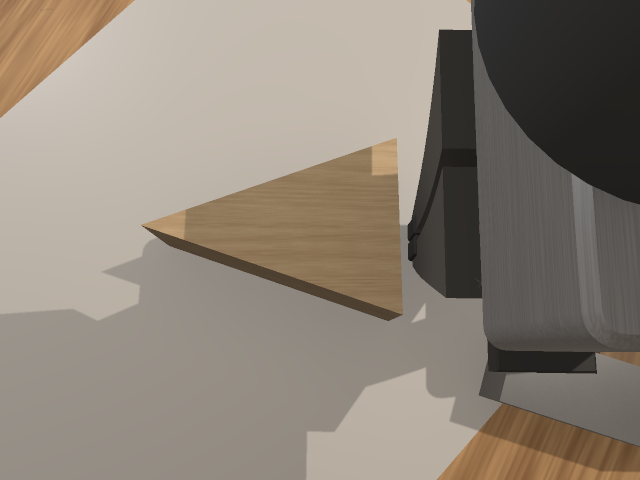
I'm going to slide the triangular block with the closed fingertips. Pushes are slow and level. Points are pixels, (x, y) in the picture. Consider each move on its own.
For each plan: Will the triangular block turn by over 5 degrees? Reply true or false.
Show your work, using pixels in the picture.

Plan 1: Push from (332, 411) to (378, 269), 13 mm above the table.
Center of mass: (313, 235)
Looking along the push, its line passes 27 mm right of the center of mass.
Pushing on the right turns it counterclockwise.
Answer: true

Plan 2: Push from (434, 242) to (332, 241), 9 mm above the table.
Center of mass: (313, 235)
The line of the push goes through the center of mass.
That leaves almost no lever to turn it.
Answer: false

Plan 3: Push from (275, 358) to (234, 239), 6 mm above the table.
Center of mass: (313, 235)
Looking along the push, its line passes 29 mm left of the center of mass.
Pushing on the left turns it clockwise.
Answer: true

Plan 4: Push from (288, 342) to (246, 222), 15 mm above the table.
Center of mass: (313, 235)
Looking along the push, its line passes 22 mm left of the center of mass.
Pushing on the left turns it clockwise.
Answer: true

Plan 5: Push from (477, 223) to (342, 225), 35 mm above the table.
Center of mass: (313, 235)
The line of the push goes through the center of mass.
That leaves almost no lever to turn it.
Answer: false

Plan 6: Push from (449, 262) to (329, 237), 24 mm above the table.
Center of mass: (313, 235)
The line of the push goes through the center of mass.
That leaves almost no lever to turn it.
Answer: false
